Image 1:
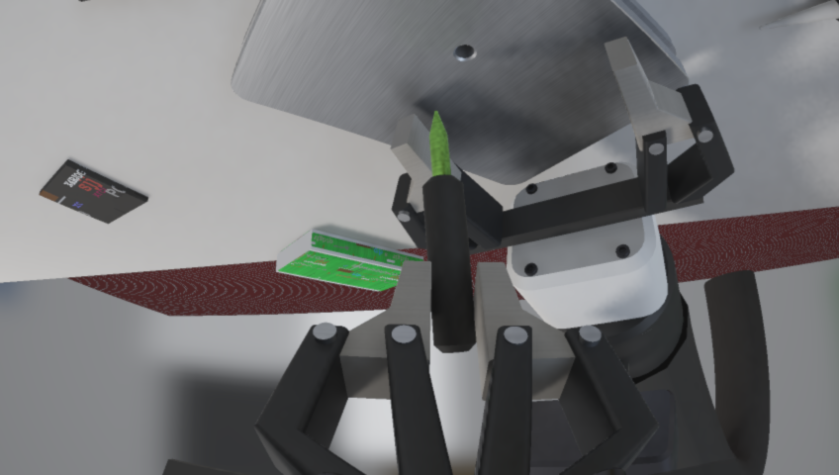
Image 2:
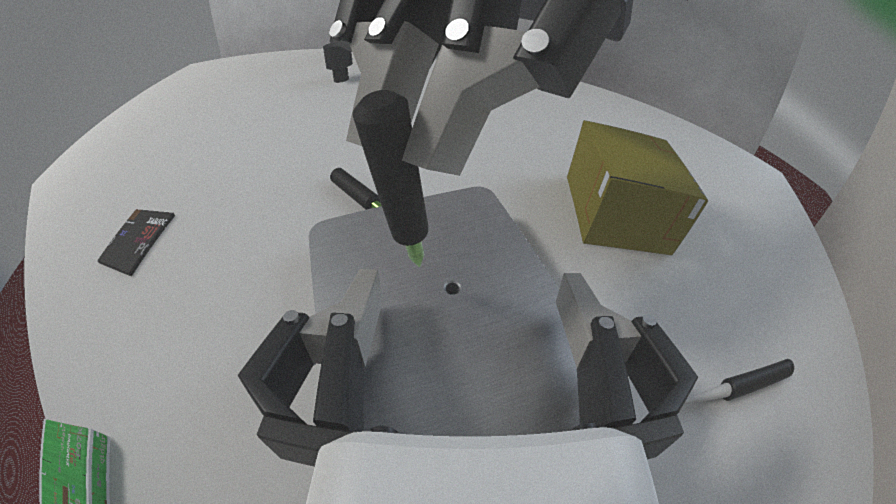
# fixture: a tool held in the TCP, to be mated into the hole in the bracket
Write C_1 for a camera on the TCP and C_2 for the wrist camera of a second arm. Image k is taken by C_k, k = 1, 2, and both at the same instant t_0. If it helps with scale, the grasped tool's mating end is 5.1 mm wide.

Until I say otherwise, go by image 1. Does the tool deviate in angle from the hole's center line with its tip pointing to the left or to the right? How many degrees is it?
Left, 2°

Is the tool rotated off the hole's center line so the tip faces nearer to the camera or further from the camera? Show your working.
If it were straight, the tool would be seen about 52° from end-on
It's seen about 63° from end-on
Its back end leans 63 - 52 = 11° further from the camera, so its tip points nearer to the camera
So: Nearer

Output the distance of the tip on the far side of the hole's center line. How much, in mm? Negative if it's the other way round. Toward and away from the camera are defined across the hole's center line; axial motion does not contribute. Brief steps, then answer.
Image 1: tip at [436, 111], hole at [465, 53]
Image 2: tip at [419, 266], hole at [452, 287]
Let g be the gap along the axis, d the offset away from image 1's camera, and s the offset to the right in image 1
s ≈ -9.5 mm
In image 1 it looks 15.5 mm out along the axis: 0.71 g + 0.71 d + 0.04 s = 15.5
In image 2 it looks 6.6 mm out along the axis: 0.57 g - 0.74 d - 0.37 s = 6.6
Solving: g = 15.0 mm, d = 7.4 mm
So: 7.4

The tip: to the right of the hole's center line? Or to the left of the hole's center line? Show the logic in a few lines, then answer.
Tip at [436, 111], hole at [465, 53]
Gap along the axis ≈ 15.1 mm
Pushed straight in, it lands at [434, 72]
Its miss has a component of 32.5 px to the left
Scale that way ≈ 3.42 px/mm
Offset = 32.5 / 3.42 = 9.5 mm
So: Left
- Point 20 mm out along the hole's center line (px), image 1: [471, 106]
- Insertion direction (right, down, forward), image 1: [-0.02, -0.93, 0.37]
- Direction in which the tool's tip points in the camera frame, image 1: [-0.07, -0.98, 0.19]
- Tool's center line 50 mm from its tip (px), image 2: [391, 157]
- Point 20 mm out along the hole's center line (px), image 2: [454, 253]
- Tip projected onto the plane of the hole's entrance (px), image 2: [421, 290]
